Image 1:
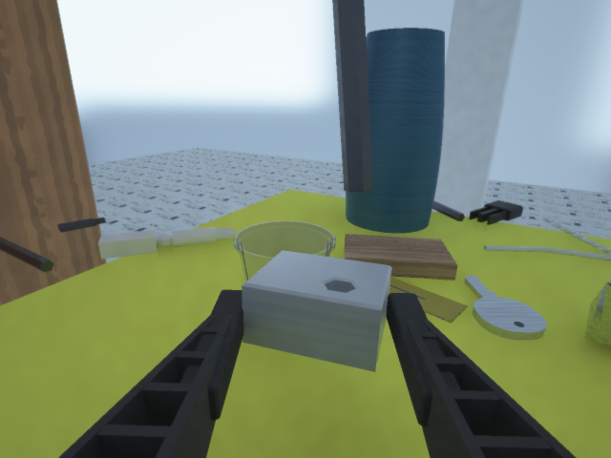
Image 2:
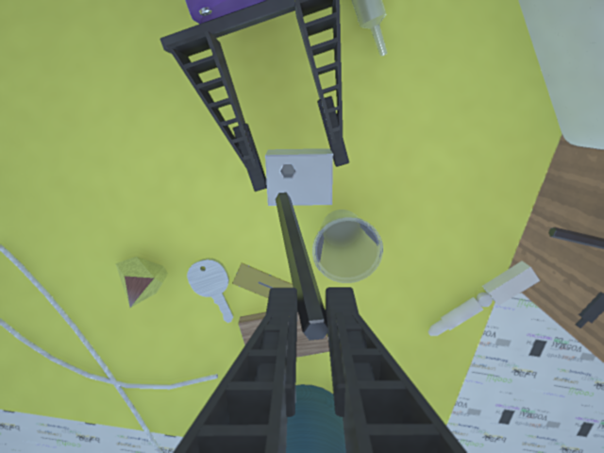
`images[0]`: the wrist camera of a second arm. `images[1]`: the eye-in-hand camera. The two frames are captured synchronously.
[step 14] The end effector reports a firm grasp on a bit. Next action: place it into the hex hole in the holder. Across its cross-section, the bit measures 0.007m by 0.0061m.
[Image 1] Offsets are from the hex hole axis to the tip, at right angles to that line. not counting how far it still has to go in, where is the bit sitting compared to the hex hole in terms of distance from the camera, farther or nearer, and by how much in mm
farther, 6.6 mm
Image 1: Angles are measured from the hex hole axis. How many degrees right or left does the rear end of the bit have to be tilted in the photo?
7° right.
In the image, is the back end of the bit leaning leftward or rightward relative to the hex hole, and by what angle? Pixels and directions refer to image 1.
Leftward, 7°
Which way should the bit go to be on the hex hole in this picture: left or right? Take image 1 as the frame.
left
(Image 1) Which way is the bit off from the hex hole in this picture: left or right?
right
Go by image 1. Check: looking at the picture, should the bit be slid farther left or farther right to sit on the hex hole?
Farther left
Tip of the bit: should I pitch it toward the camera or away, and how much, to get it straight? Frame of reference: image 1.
Away, 6°
